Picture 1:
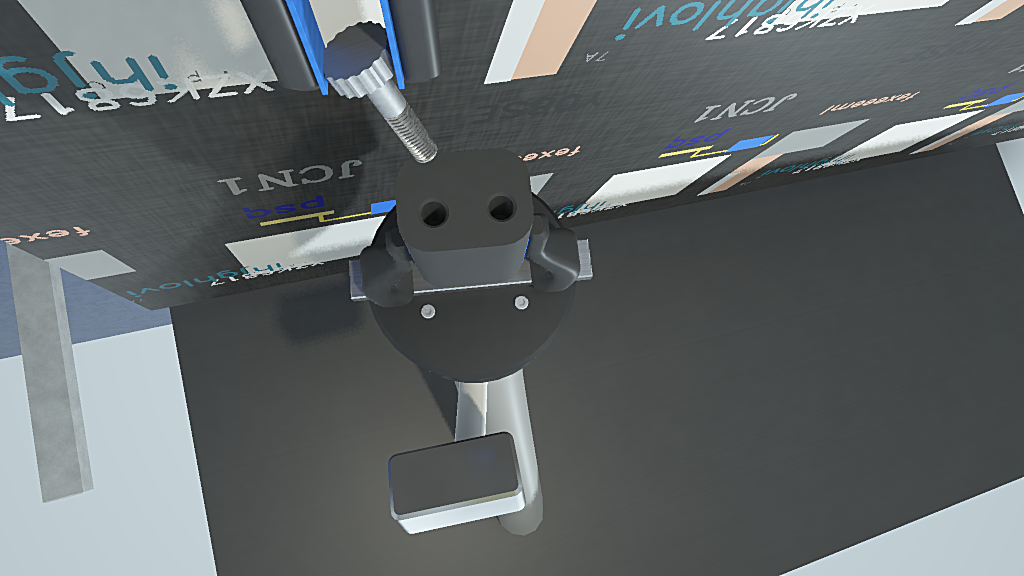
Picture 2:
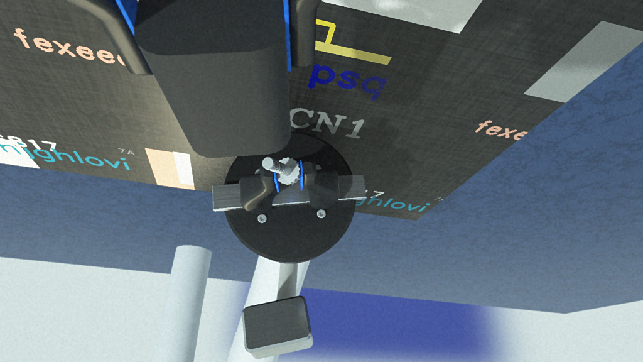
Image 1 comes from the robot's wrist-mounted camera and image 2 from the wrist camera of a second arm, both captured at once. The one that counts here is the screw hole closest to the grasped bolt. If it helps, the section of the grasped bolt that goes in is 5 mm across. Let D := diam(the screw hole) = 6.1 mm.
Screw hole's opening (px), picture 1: (433, 212)
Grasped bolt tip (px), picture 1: (426, 152)
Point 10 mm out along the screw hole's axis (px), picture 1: (429, 198)
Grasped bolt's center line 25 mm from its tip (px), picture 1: (356, 54)
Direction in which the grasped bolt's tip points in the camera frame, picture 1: [0.32, 0.42, 0.85]
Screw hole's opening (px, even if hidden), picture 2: (264, 129)
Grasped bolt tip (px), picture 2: (267, 162)
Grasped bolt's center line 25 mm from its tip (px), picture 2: (289, 171)
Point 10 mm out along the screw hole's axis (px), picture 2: (266, 145)
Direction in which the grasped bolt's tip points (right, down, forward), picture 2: [-0.26, -0.11, -0.96]
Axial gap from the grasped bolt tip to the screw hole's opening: 27.9 mm
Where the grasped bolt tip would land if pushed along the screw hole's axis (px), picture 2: (260, 122)
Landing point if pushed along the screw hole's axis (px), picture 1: (437, 201)
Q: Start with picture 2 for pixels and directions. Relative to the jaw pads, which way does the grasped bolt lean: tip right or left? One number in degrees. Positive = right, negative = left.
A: -19
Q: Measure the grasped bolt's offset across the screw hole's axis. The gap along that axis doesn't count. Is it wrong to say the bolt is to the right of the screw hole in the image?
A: Yes
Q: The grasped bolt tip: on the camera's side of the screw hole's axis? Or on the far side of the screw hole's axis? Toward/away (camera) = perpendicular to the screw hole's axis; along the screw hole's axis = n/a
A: Far side
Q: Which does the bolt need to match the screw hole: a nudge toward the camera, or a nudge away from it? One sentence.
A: It needs a nudge toward the camera.
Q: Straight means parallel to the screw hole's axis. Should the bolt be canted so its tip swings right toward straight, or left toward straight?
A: Right
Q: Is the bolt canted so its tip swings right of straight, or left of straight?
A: Left
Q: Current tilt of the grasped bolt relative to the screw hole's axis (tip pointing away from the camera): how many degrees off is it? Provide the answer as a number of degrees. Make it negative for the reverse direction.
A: -15
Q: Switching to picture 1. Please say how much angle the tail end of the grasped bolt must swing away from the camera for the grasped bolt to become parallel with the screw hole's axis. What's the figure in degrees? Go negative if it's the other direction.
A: -20
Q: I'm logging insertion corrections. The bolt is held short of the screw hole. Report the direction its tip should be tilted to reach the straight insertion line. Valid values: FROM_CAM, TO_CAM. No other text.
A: FROM_CAM
